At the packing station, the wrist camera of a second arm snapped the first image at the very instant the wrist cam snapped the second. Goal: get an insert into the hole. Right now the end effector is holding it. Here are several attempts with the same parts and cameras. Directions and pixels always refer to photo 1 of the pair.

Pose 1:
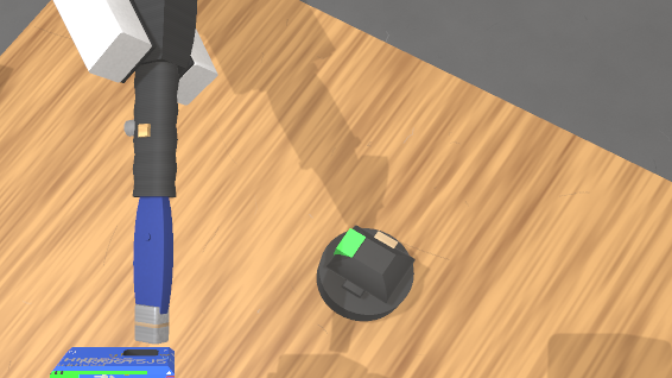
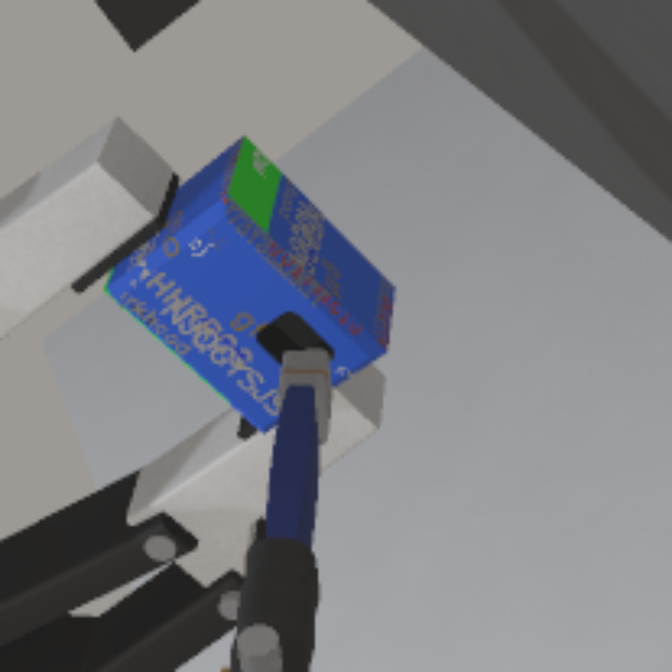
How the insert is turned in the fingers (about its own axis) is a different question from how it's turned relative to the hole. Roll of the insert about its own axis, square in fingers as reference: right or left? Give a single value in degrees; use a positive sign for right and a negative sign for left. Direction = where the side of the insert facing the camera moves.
2
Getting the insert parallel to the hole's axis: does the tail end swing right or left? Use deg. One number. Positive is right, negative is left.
-1

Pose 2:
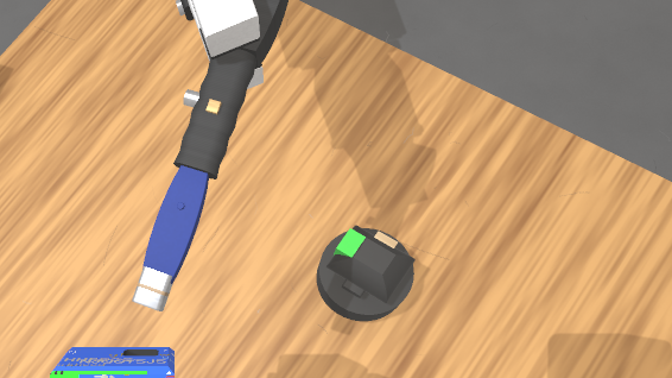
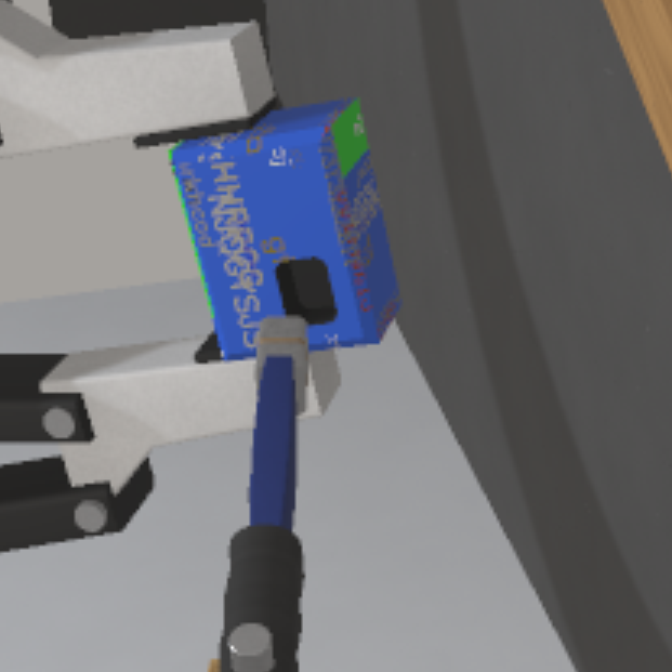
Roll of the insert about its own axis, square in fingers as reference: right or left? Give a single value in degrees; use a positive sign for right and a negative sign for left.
0
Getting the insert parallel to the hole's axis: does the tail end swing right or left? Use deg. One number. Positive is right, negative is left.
-20
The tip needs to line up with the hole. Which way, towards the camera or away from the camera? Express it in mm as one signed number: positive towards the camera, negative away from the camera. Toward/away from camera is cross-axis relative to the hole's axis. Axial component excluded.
-0.1

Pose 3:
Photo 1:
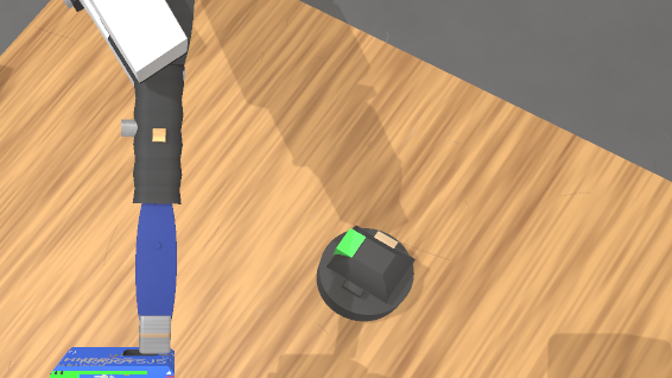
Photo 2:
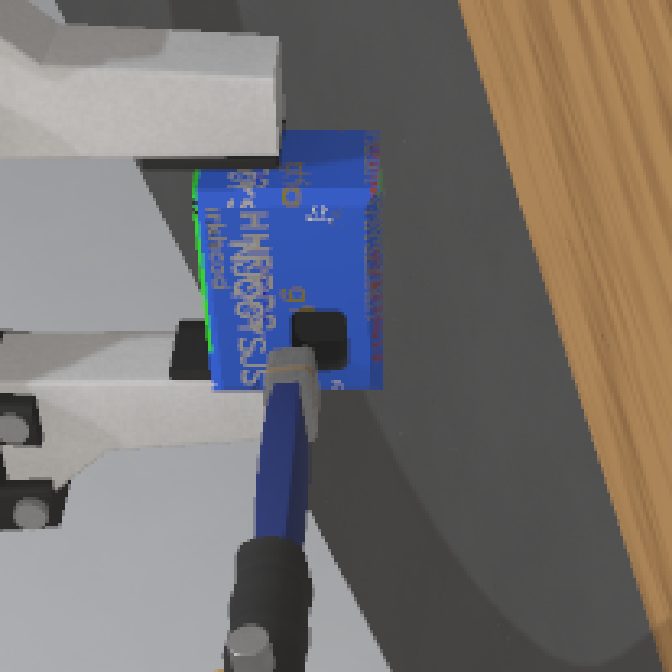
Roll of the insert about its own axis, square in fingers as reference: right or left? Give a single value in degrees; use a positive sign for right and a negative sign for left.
5
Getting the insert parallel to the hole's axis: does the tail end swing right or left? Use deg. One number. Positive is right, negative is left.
-1
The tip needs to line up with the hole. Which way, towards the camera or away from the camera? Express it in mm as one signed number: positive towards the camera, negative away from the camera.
-3.4

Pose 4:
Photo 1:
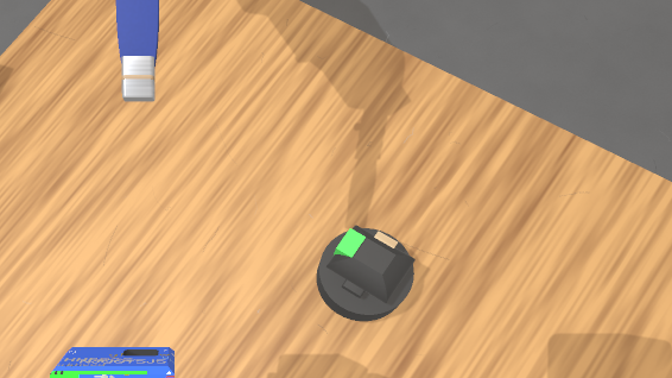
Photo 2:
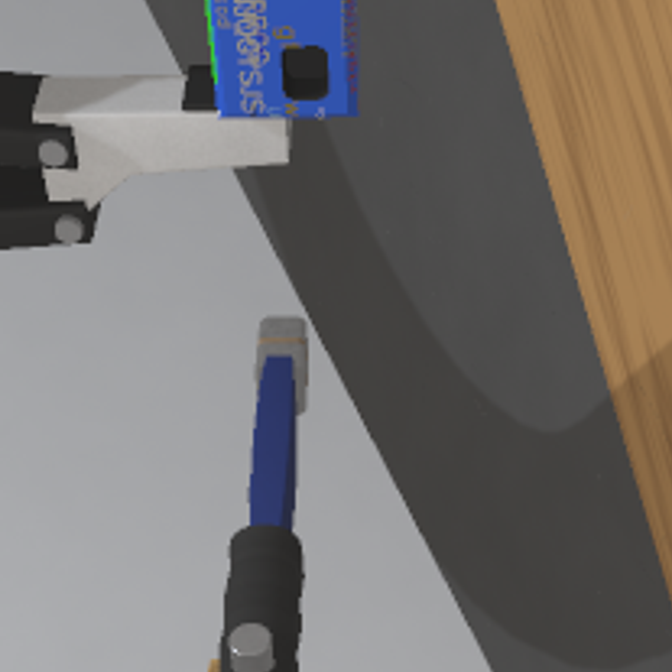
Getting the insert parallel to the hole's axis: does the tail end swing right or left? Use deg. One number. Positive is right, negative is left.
0
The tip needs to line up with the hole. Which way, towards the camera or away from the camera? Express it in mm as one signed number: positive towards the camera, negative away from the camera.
0.0
